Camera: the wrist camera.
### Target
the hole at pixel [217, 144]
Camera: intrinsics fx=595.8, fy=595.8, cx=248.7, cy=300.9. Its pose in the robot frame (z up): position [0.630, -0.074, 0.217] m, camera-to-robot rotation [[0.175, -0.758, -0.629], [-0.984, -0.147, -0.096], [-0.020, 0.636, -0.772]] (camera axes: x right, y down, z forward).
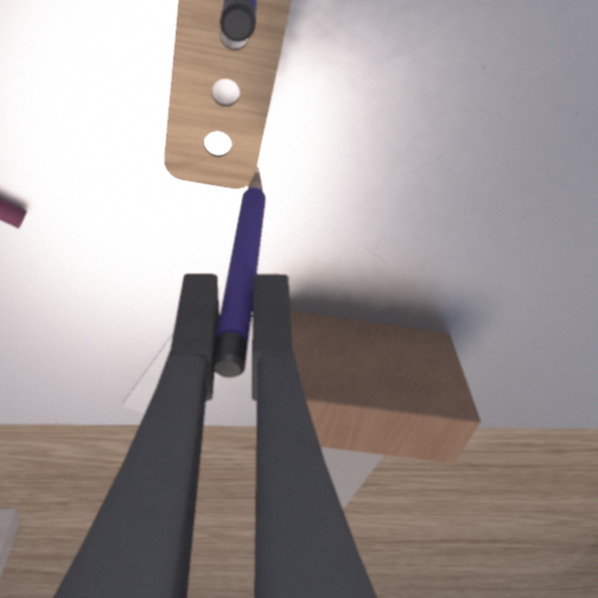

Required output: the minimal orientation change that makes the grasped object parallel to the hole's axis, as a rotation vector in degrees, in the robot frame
[3, 4, 0]
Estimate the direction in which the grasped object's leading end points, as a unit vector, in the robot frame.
[0.07, -0.06, -1.00]
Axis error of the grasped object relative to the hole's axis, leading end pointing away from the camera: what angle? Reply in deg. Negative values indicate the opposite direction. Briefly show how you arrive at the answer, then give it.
Leading end at (258, 167)
50 mm back along its center line: (243, 266)
If it were straight, that would be at (257, 258)
The difference has a component of 9.9 px away from the camera
At about 3.17 px/mm, that's 9.9 / 3.17 = 3.1 mm
Its tail end leans asin(3.1 / 50) = 4° that way, so its leading end points towards the camera
Answer: -4
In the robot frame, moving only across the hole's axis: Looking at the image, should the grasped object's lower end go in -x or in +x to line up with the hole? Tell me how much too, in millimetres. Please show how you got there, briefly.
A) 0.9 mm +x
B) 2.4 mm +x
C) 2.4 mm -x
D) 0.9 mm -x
Move right ≈ -14.0 mm, along [0.09, -1.00, 0.00]
Move away from the camera ≈ -0.4 mm, along [-1.00, -0.09, 0.00]
x: -14.0 × 0.09 + -0.4 × -1.0 = -0.9 mm
Answer: D
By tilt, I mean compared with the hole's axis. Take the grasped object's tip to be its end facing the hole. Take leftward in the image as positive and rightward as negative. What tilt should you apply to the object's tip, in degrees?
4°
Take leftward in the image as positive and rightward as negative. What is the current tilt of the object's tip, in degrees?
-4°
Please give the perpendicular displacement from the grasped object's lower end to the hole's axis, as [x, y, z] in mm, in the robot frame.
[-0.8, 14.0, 0.0]
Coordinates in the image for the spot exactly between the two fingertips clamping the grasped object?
(236, 297)
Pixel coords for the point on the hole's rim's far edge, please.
(217, 157)
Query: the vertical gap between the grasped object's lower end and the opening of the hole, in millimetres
13.0 mm
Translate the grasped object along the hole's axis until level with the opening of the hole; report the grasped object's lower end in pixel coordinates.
(258, 149)
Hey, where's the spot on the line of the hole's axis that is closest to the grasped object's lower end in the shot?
(215, 162)
